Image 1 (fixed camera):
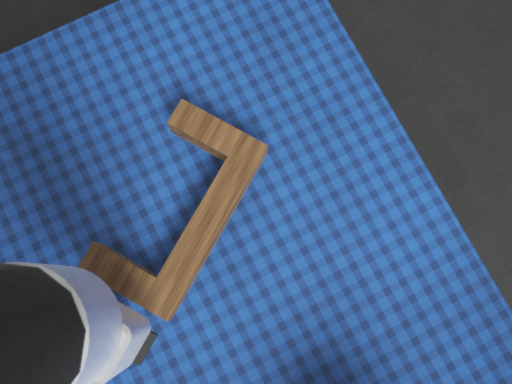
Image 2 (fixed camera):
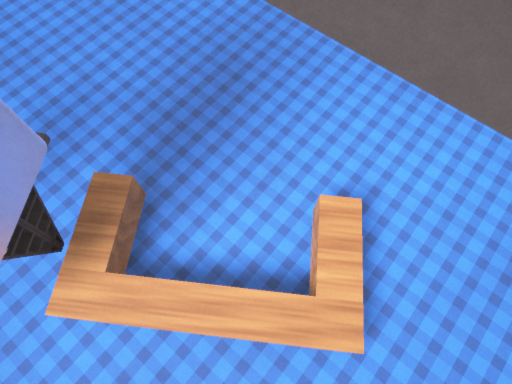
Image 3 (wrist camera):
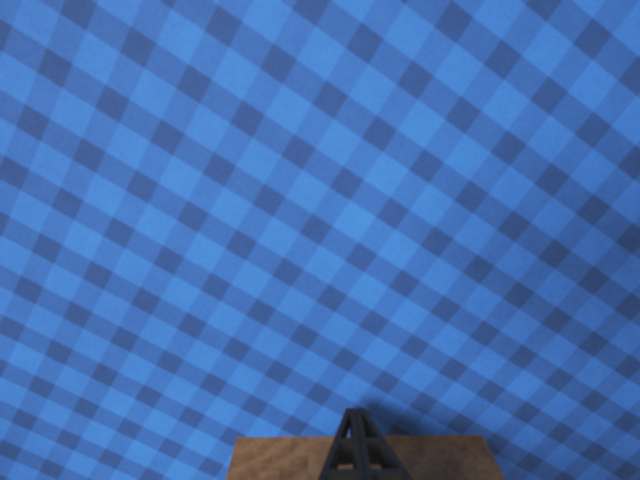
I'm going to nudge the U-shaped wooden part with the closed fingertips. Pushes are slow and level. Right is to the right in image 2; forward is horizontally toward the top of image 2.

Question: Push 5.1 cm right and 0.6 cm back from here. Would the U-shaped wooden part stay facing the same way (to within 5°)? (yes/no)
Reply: yes
